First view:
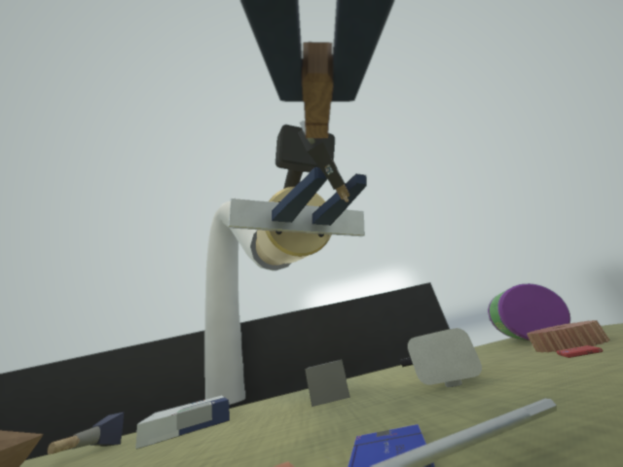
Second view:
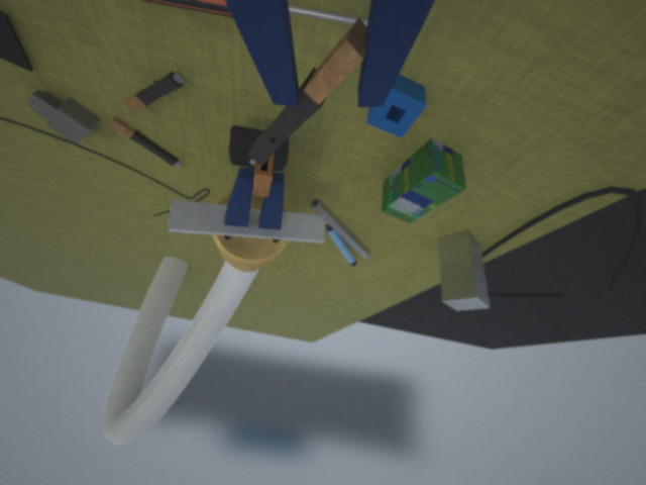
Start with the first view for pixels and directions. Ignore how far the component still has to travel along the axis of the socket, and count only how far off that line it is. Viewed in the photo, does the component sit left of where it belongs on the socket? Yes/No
Yes
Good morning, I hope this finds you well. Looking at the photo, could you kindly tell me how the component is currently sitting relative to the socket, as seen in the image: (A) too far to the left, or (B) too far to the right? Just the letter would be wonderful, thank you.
A
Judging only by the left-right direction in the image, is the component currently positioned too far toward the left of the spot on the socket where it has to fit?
Yes
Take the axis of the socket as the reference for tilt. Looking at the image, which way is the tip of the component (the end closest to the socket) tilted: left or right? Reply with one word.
left
